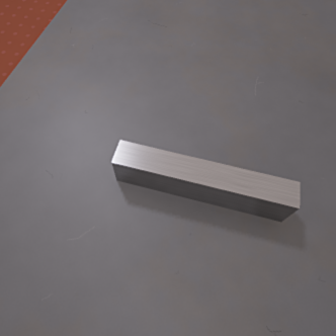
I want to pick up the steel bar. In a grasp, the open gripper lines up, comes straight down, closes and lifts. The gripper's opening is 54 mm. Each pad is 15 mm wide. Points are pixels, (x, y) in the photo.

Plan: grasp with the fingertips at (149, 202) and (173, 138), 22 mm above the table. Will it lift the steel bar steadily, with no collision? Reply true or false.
true
